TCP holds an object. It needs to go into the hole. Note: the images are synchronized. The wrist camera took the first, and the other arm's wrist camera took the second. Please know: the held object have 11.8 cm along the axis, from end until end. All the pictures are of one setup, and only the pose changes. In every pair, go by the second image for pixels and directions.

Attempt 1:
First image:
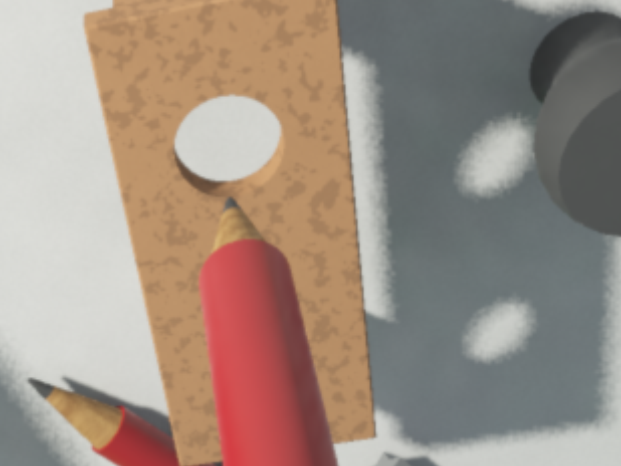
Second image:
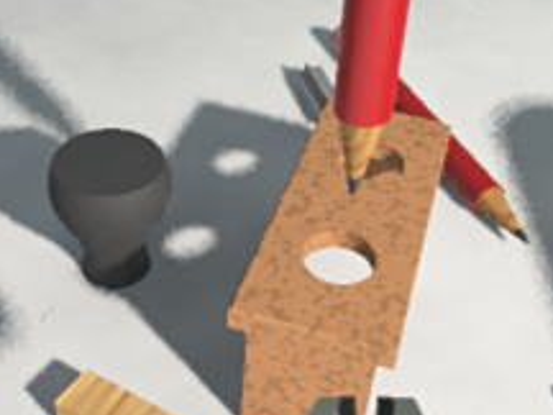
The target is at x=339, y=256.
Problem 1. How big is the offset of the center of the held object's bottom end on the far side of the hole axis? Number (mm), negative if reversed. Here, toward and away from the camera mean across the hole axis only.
-2.6
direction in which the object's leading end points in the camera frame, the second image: [-0.11, 0.78, 0.61]
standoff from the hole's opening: 19.5 mm

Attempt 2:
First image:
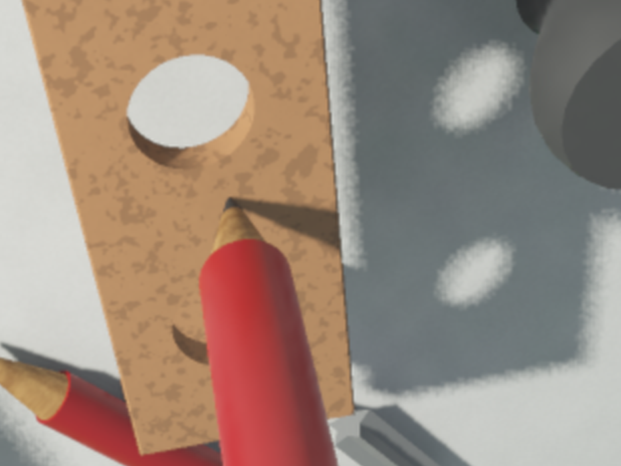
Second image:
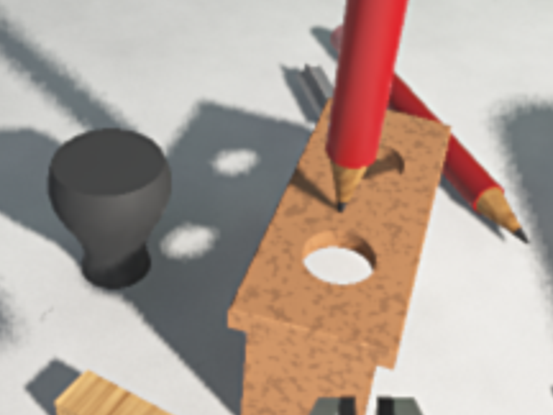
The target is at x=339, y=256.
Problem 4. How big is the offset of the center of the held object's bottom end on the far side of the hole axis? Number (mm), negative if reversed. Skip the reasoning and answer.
13.7
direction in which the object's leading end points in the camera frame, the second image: [-0.13, 0.69, 0.71]
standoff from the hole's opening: 0.2 mm

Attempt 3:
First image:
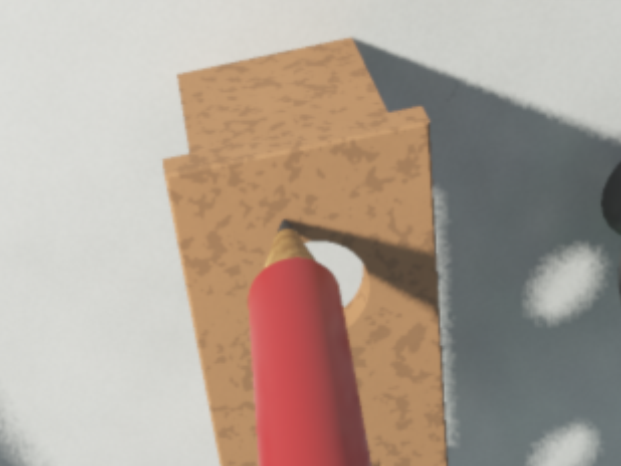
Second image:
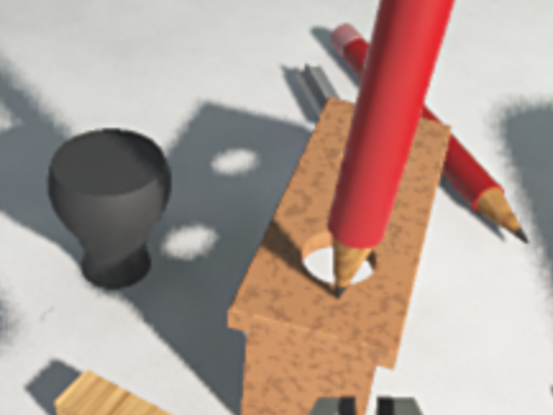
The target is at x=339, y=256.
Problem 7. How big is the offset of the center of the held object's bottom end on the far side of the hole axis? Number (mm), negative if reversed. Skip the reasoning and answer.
-11.4
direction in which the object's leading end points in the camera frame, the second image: [-0.20, 0.75, 0.63]
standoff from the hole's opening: 0.2 mm

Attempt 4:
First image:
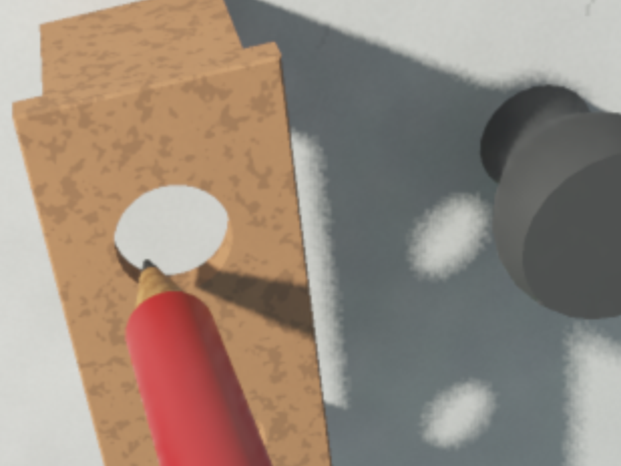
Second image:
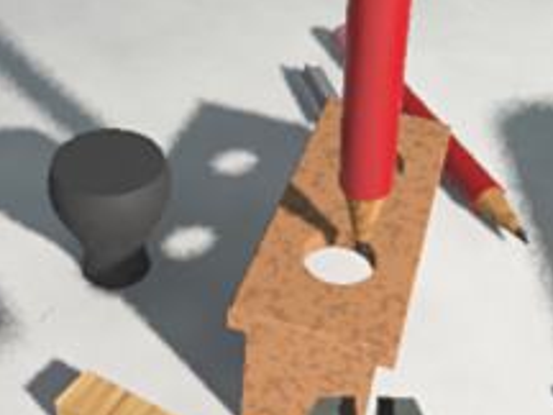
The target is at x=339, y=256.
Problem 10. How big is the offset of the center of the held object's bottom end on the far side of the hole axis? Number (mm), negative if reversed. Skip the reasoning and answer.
1.8
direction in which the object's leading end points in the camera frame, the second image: [-0.06, 0.77, 0.63]
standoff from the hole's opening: 0.2 mm

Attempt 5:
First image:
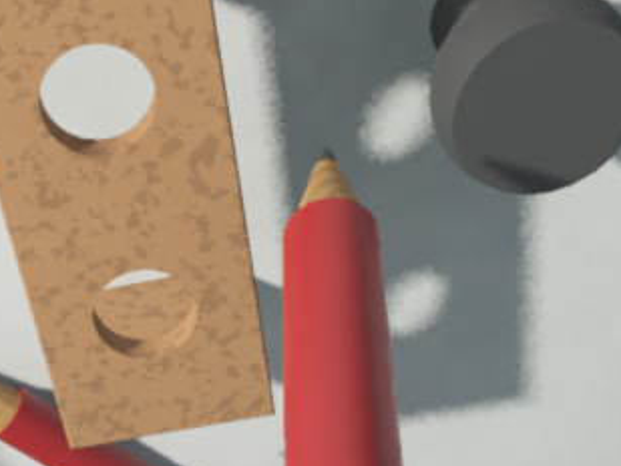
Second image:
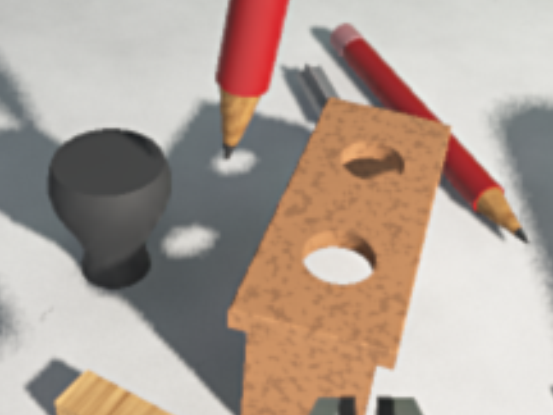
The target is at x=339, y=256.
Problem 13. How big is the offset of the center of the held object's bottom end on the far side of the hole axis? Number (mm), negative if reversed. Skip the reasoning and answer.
12.6
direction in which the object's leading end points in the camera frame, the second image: [-0.26, 0.77, 0.58]
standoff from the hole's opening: 12.8 mm

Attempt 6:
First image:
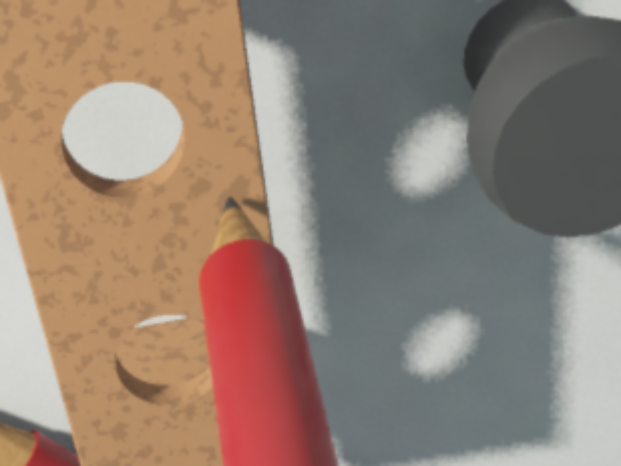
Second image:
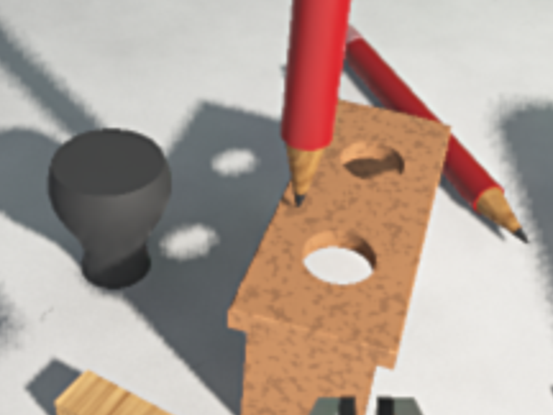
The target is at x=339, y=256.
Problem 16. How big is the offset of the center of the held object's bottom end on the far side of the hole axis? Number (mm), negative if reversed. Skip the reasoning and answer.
12.0
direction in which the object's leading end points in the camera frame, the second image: [-0.13, 0.78, 0.61]
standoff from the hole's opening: 1.6 mm
